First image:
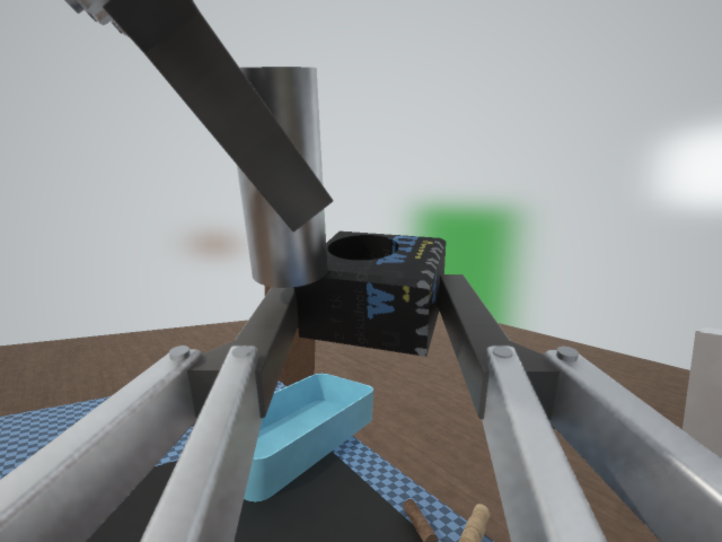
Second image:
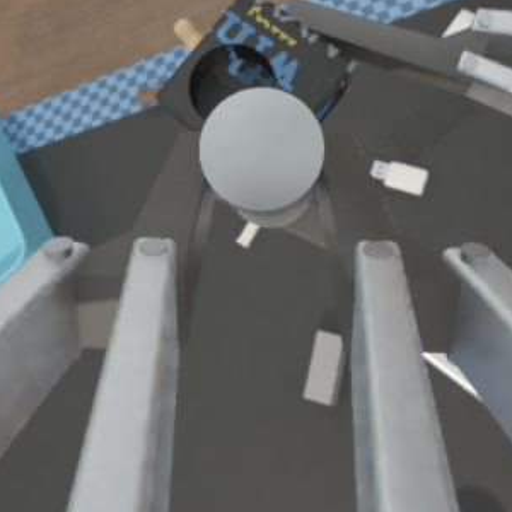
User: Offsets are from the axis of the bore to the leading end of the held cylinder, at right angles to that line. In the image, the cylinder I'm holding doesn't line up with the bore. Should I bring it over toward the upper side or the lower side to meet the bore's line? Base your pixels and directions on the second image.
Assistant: upper

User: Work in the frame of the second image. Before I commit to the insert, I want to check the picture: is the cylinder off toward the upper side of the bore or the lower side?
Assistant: It's off toward the lower side in the picture.

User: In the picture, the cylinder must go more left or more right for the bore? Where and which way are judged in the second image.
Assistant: More left

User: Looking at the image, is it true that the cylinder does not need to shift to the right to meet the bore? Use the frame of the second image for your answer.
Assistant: Yes

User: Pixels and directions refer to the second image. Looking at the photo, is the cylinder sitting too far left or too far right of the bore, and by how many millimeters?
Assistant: Too far right, 11.4 mm
